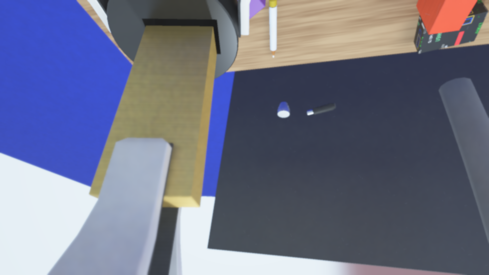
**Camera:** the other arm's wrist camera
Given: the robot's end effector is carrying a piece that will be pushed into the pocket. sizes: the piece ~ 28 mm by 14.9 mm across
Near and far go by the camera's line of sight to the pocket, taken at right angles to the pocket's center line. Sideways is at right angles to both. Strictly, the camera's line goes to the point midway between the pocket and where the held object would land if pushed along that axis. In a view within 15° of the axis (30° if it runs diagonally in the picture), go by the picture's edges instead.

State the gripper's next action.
It's lined up and straight, so slide it straight in.
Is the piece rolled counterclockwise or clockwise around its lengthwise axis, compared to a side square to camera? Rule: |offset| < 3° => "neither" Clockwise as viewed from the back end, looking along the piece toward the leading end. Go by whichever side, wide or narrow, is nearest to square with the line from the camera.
counterclockwise
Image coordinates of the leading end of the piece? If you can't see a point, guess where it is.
(183, 40)
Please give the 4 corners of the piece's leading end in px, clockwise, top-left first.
(146, 25), (213, 26), (216, 54), (158, 53)
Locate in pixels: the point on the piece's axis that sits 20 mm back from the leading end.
(176, 74)
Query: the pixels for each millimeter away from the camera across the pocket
1.8
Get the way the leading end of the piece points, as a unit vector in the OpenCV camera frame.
[0.02, -0.88, 0.47]
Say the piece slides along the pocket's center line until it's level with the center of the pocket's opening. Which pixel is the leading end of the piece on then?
(184, 37)
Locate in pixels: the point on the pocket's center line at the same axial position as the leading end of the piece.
(183, 40)
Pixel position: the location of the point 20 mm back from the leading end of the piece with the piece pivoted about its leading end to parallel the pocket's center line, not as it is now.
(176, 74)
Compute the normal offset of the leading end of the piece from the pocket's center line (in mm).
0.0
